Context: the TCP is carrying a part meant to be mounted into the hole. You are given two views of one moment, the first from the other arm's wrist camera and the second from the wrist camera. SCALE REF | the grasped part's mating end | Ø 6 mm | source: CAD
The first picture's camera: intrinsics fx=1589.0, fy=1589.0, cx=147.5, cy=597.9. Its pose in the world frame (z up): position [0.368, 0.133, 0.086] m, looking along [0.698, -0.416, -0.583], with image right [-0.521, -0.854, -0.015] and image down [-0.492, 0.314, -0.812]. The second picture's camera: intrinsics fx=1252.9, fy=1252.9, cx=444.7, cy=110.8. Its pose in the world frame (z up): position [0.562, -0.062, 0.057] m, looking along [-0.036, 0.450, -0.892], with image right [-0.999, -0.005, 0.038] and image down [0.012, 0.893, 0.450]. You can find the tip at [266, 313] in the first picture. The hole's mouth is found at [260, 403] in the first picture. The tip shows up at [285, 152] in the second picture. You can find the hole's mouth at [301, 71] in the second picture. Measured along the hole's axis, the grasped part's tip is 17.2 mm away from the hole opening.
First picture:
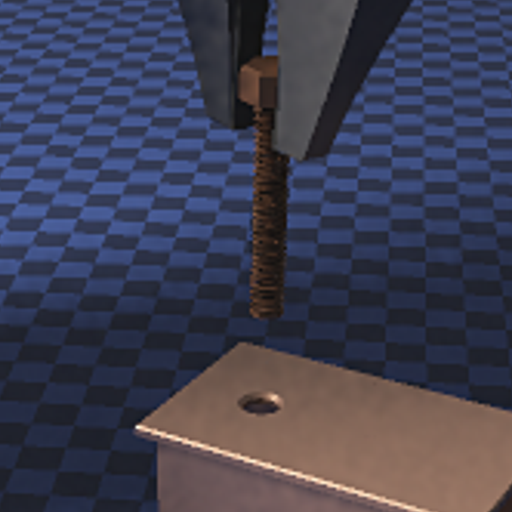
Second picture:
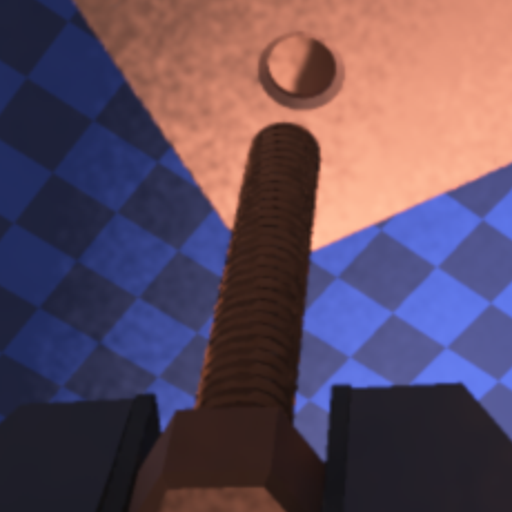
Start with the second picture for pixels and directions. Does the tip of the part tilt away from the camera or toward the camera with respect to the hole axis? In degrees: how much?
0°
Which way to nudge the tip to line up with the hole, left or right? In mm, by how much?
0.3 mm right
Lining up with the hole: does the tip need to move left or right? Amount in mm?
0.3 mm right
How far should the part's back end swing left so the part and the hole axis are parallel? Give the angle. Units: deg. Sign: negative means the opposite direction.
0
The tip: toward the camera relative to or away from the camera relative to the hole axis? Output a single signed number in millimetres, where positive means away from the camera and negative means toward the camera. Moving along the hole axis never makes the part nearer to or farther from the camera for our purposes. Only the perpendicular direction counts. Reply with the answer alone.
-0.7
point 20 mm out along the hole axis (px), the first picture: [264, 299]
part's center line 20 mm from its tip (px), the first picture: [270, 201]
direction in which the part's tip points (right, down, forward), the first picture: [0.01, 0.81, 0.58]
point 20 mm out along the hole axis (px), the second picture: [285, 177]
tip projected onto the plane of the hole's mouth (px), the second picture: [299, 64]
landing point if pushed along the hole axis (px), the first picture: [264, 401]
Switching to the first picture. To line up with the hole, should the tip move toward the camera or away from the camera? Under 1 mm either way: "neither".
neither
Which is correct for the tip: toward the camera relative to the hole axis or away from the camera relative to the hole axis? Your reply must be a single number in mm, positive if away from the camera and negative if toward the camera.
0.6
